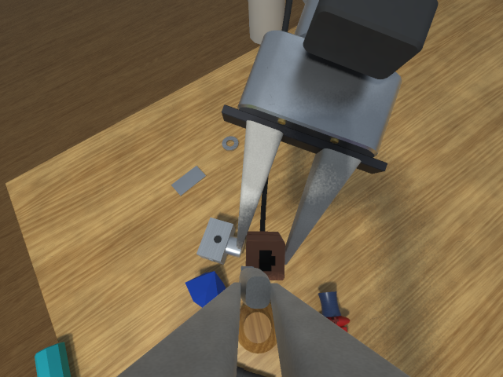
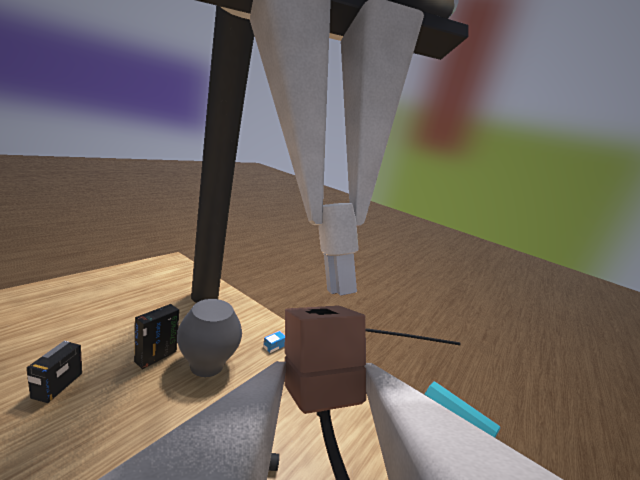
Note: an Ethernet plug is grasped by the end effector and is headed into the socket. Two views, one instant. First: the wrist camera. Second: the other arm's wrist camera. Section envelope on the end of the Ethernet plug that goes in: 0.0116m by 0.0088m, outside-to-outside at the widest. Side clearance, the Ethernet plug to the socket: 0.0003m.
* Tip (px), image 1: (246, 277)
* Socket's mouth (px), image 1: (265, 260)
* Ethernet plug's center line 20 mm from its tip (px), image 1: (252, 285)
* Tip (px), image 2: (343, 289)
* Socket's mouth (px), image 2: (323, 311)
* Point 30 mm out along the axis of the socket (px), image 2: (322, 225)
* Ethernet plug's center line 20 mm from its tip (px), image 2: (338, 238)
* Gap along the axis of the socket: 6.4 mm
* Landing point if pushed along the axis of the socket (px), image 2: (343, 306)
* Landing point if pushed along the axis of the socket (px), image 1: (246, 272)
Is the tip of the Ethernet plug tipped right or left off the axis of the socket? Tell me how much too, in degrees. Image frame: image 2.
5° right
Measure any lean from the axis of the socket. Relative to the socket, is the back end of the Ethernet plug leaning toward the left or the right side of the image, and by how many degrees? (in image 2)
Toward the left side, 5 degrees
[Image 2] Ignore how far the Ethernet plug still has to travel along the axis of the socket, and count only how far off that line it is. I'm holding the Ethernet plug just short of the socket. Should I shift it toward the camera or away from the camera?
I should shift it toward the camera.
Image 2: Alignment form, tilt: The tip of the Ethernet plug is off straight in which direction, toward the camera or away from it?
The tip is off straight by 13° away from the camera.
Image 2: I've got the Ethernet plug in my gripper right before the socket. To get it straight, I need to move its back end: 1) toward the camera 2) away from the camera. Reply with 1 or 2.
2
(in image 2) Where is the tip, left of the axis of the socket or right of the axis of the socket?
Right
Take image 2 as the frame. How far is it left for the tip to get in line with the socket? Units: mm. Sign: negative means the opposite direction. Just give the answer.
7.3
